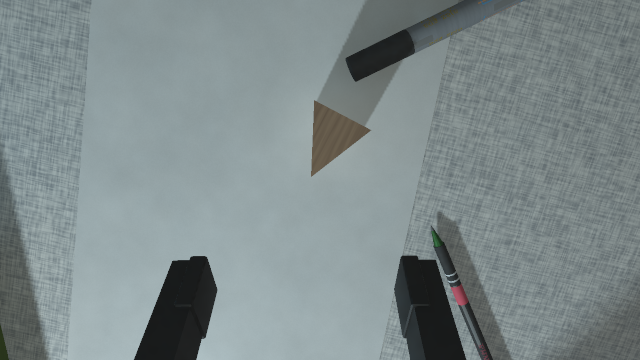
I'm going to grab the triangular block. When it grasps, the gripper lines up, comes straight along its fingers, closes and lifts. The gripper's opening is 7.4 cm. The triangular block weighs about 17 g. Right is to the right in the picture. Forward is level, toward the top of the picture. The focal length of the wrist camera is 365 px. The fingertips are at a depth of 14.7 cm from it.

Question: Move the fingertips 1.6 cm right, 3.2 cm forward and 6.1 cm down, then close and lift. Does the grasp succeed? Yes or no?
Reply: No

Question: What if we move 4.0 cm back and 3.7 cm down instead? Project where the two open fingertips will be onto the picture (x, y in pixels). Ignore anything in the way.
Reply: (237, 317) and (379, 316)

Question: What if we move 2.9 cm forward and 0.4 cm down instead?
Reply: (212, 200) and (397, 199)

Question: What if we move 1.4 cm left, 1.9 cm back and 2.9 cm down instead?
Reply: (202, 286) and (353, 285)

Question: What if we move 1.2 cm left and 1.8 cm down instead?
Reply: (197, 256) and (361, 256)
